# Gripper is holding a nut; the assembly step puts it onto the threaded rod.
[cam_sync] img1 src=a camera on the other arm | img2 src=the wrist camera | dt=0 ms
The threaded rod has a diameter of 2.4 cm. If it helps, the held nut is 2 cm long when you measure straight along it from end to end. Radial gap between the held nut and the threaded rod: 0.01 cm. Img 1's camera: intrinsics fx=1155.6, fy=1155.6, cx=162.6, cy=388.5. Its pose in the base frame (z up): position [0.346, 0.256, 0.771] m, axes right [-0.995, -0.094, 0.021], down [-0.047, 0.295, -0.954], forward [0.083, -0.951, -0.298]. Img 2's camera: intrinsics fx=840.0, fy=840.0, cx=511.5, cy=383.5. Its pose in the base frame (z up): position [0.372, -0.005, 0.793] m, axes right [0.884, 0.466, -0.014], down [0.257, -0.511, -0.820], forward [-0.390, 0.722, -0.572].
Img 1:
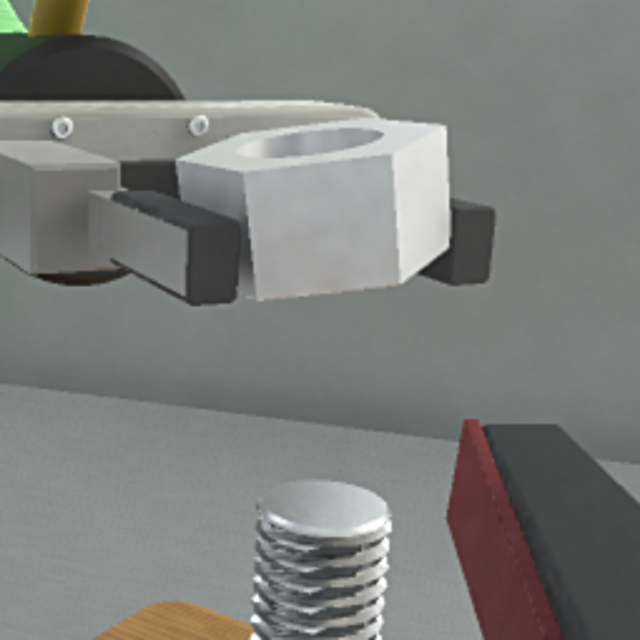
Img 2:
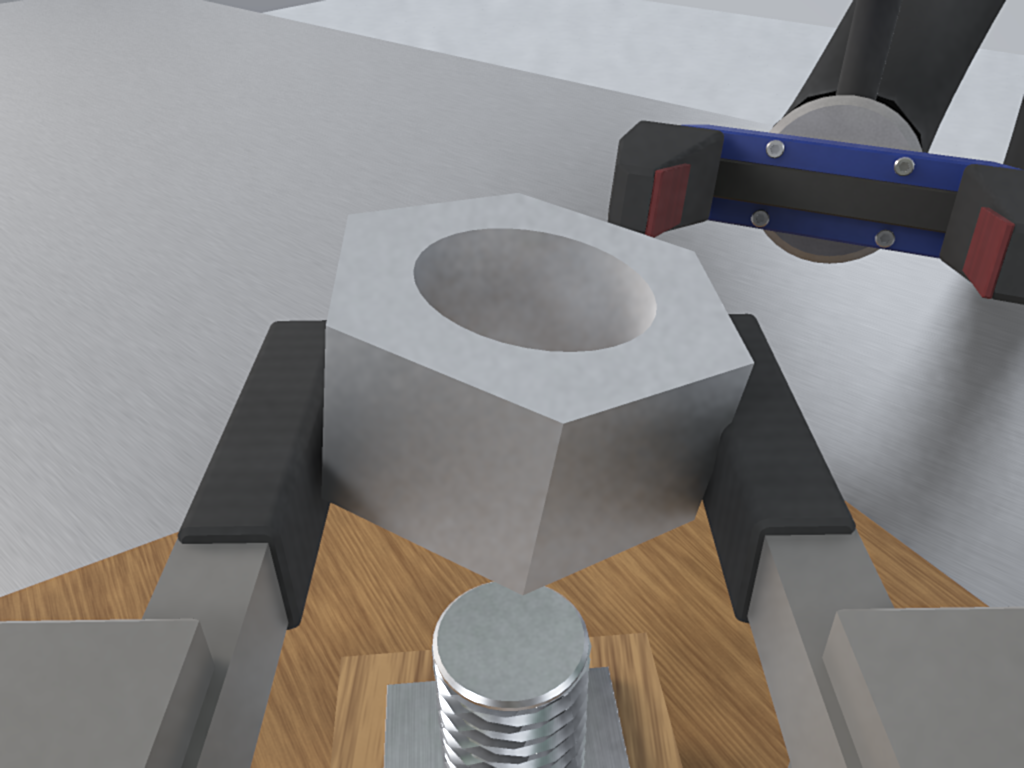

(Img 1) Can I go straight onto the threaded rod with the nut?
Not yet. Tilt the nut's tail end 8° to the right and 4° further from the camera, pivoting on its lower end. Shift the nut 3.4 mm to the right and 5.4 mm nearer to the camera. Then push it straight on.
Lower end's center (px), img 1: (319, 262)
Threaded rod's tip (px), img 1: (324, 503)
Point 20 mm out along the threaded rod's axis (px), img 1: (331, 395)
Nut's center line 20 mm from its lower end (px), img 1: (309, 144)
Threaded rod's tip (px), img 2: (510, 636)
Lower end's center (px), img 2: (506, 441)
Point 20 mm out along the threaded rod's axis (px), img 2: (508, 539)
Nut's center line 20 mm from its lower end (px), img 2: (535, 286)
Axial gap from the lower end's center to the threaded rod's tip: 41.9 mm
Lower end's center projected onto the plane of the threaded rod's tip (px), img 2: (511, 673)
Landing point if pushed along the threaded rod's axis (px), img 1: (305, 490)
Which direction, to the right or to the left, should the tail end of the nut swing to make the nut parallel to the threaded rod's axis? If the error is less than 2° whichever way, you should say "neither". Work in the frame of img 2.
Left
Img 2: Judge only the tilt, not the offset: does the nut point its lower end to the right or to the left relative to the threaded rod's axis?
Left
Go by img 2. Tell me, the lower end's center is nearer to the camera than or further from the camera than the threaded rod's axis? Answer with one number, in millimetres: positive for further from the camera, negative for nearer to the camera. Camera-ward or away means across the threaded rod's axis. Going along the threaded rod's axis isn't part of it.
-6.4
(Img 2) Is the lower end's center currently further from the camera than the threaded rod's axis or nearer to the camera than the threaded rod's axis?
Nearer
